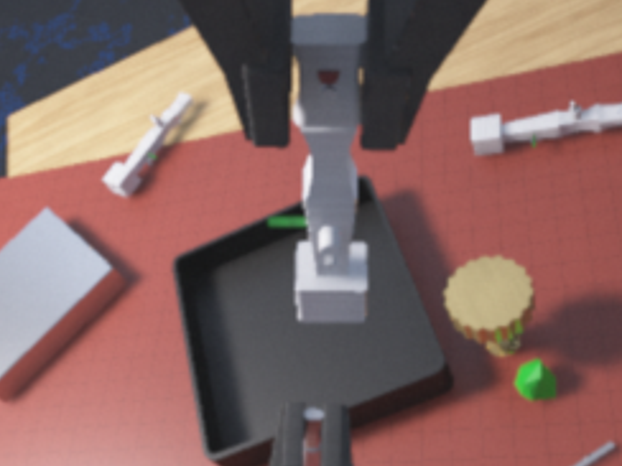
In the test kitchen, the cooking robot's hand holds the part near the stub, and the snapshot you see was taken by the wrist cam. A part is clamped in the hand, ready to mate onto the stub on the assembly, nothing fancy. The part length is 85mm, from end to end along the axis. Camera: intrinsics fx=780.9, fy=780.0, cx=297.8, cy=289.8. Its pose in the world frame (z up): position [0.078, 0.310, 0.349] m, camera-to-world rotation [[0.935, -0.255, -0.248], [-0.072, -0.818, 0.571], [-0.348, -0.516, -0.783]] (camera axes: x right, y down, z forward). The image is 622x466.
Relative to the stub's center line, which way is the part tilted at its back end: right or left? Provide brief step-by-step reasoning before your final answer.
Leading end at [332, 298]
50 mm back along its center line: [330, 170]
If it were straight, that would be at [344, 170]
The difference has a component of 14.4 px left
At about 4.94 px/mm, that's 14.4 / 4.94 = 2.9 mm
Its back end leans asin(2.9 / 50) = 3° that way, so its leading end points right
Answer: Left
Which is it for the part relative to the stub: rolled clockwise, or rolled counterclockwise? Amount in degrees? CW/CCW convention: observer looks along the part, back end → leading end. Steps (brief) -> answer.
Across its leading end, its midline runs from [299, 298] to [364, 299]
Matched to the stub, that would run from [299, 298] to [364, 299]
So it's rolled about 0°
Answer: 0 deg
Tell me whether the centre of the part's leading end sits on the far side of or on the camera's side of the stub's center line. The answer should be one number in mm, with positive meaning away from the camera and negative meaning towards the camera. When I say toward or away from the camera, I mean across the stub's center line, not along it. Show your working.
Leading end at [332, 298], stub at [314, 414]
Gap along the axis ≈ 64.3 mm
Pushed straight on, it lands at [322, 401]
Its miss has a component of 13.7 px away from the camera
Scale that way ≈ 2.85 px/mm
Offset = 13.7 / 2.85 = 4.8 mm
Answer: 4.8
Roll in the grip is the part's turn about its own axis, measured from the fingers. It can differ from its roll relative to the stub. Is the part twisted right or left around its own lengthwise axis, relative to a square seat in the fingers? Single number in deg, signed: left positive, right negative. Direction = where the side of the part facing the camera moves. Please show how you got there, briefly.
Across its leading end, its midline runs from [299, 298] to [364, 299]
Square in the fingers, that would run from [299, 298] to [364, 299]
So it's rolled about 0°
Answer: 0
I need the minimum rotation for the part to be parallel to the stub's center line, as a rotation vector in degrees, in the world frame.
[0, 3, 0]
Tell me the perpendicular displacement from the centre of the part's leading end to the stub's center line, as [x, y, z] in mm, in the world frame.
[-2.8, -4.4, 0.8]
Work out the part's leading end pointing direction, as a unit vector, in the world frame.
[-0.30, 0.05, -0.95]
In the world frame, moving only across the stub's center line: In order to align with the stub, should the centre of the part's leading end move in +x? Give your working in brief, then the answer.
Move right ≈ -2.2 mm, along [0.92, -0.17, -0.36]
Move away from the camera ≈ -4.8 mm, along [0.17, 0.98, -0.01]
x: -2.2 × 0.92 + -4.8 × 0.17 = -2.8 mm
Answer: No
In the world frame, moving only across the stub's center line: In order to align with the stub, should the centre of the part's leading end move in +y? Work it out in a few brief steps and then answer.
Move right ≈ -2.2 mm, along [0.92, -0.17, -0.36]
Move away from the camera ≈ -4.8 mm, along [0.17, 0.98, -0.01]
y: -2.2 × -0.17 + -4.8 × 0.98 = -4.3 mm
Answer: No
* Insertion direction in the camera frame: [-0.01, 0.53, 0.85]
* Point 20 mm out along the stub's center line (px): [316, 388]
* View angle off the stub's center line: 23 deg
